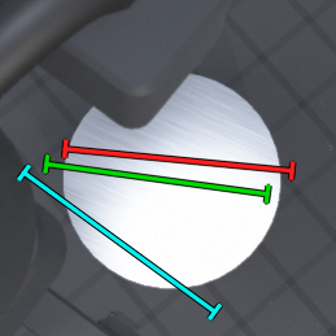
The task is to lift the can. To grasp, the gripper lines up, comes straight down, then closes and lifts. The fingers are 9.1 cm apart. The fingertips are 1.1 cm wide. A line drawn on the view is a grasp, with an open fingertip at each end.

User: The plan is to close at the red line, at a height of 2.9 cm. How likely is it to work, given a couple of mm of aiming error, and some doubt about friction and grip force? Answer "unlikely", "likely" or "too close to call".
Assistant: likely
